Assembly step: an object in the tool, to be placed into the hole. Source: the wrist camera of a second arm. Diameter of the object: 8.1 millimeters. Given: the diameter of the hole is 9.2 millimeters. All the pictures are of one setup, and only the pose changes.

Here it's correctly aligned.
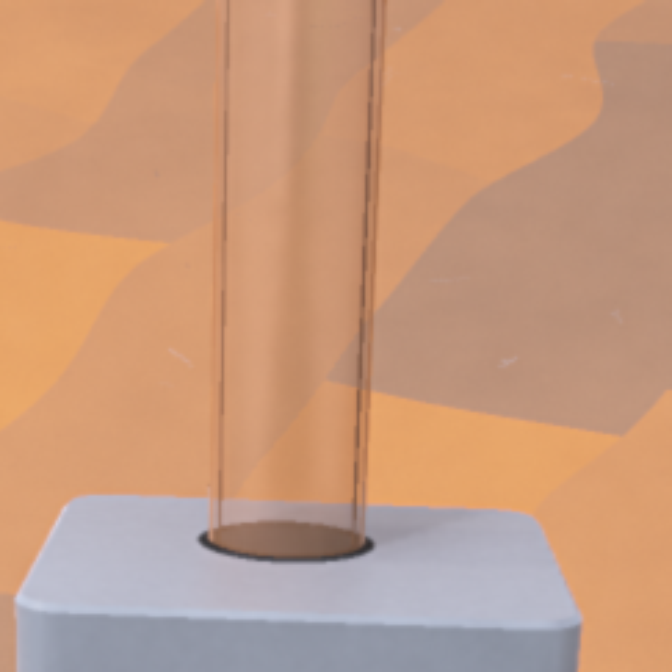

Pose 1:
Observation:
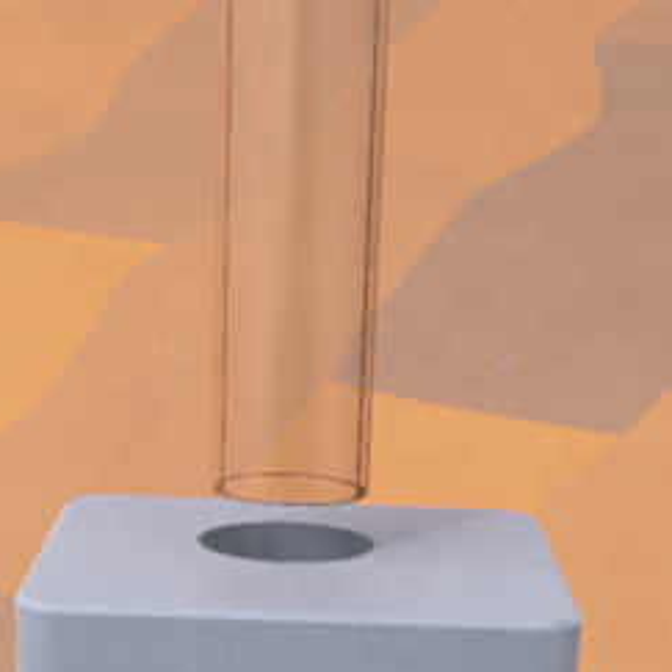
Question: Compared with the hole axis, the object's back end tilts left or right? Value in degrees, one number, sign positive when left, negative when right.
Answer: 0
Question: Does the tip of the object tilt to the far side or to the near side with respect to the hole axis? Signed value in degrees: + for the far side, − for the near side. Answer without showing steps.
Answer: 0
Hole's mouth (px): (286, 541)
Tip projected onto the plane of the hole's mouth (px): (288, 543)
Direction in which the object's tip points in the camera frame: [-0.05, 0.93, 0.35]
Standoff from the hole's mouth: 2.9 mm

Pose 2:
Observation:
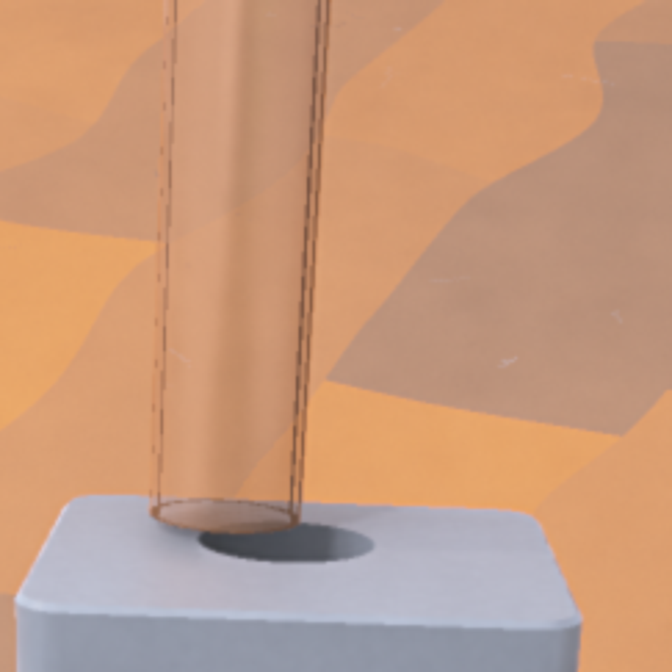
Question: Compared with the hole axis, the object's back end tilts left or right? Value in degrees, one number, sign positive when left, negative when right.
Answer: -2
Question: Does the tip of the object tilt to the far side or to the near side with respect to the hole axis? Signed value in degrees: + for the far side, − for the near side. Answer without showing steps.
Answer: 0
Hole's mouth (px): (286, 541)
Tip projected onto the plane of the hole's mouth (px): (224, 527)
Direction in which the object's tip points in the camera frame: [-0.07, 0.94, 0.35]
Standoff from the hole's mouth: 0.7 mm

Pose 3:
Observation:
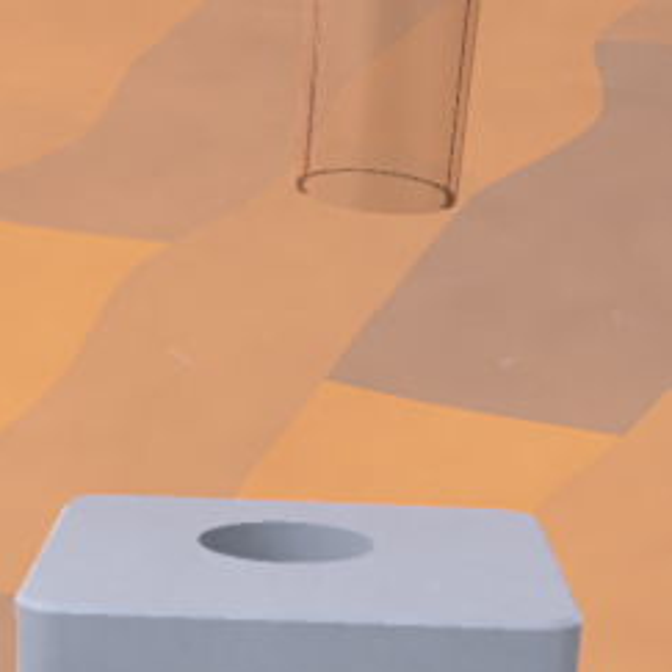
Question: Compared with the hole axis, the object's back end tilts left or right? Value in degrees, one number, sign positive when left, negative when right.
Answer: -3
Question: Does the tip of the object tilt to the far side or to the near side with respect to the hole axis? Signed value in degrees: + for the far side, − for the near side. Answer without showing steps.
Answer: 10
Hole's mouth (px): (286, 541)
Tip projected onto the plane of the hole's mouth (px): (361, 544)
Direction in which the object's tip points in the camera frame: [-0.10, 0.85, 0.51]
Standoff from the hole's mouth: 17.7 mm

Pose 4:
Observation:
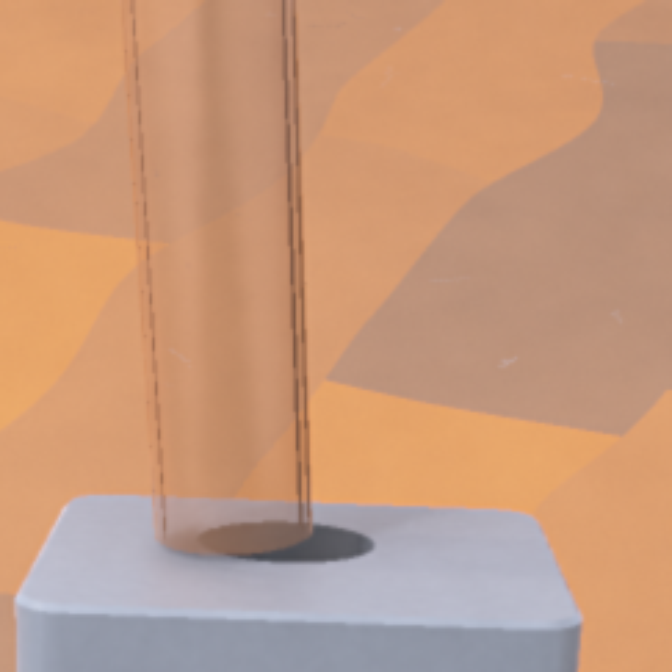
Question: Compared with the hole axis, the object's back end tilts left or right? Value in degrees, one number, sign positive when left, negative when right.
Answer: 4
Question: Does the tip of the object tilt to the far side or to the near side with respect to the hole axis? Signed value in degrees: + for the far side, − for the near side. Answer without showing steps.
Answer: 4
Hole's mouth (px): (286, 541)
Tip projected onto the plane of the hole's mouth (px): (233, 545)
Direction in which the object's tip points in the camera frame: [0.01, 0.91, 0.41]
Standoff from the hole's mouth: 0.7 mm

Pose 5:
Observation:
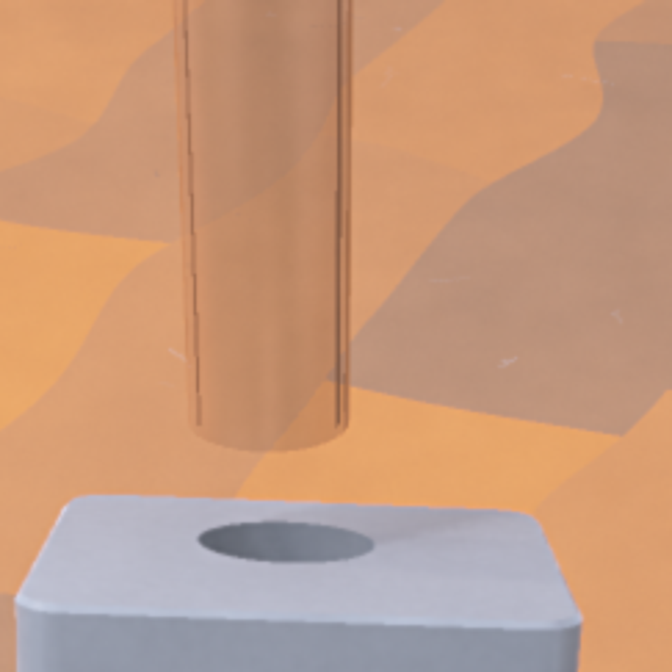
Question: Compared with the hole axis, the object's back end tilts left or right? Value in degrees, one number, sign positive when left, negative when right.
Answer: 2
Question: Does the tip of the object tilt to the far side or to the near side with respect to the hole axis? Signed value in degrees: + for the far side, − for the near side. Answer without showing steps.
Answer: 13
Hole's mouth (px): (286, 541)
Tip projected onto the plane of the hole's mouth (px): (265, 547)
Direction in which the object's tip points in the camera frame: [-0.02, 0.83, 0.55]
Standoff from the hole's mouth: 6.5 mm

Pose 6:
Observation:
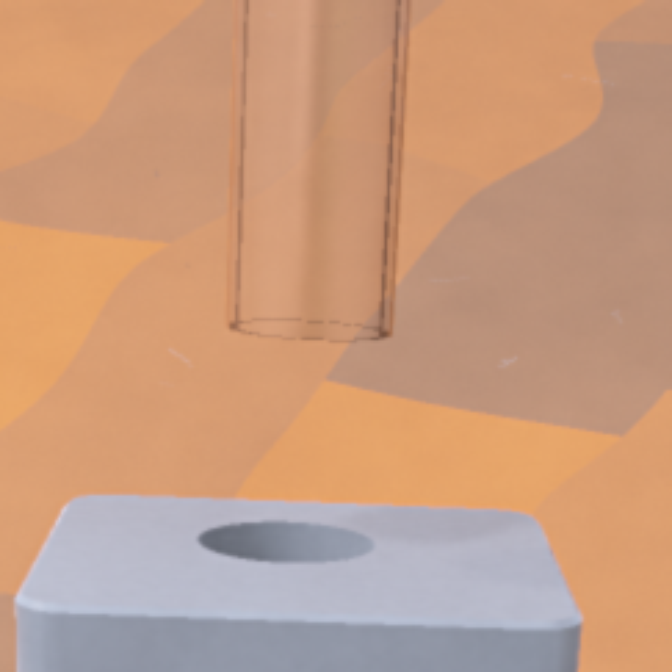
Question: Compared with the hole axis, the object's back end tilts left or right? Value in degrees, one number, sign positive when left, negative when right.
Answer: -1
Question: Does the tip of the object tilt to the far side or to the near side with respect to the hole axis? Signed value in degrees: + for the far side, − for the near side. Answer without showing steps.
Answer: -1
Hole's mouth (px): (286, 541)
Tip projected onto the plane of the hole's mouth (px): (302, 561)
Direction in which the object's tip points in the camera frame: [-0.06, 0.94, 0.34]
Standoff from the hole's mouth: 11.4 mm

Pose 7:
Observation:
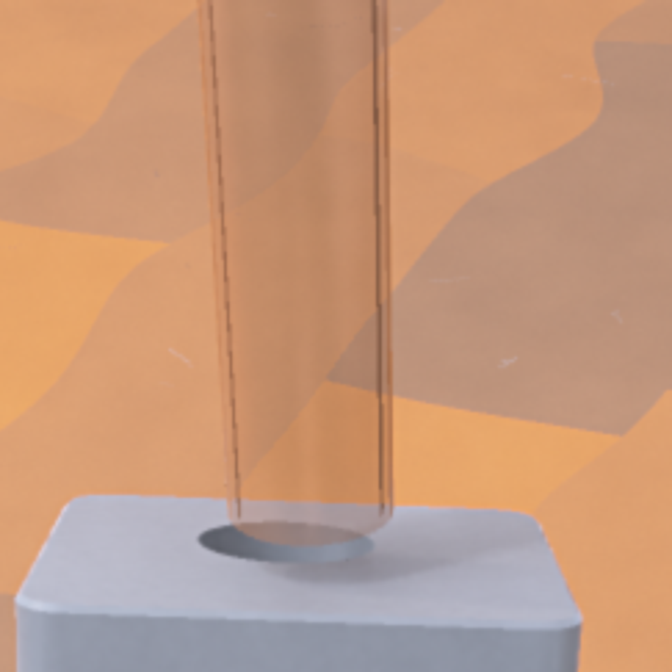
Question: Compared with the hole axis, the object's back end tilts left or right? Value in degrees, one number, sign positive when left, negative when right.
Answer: 4
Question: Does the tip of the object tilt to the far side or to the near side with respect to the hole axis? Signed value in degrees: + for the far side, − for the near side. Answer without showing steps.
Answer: 13
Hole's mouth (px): (286, 541)
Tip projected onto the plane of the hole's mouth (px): (308, 571)
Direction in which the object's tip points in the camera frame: [0.01, 0.83, 0.56]
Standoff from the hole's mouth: 3.1 mm
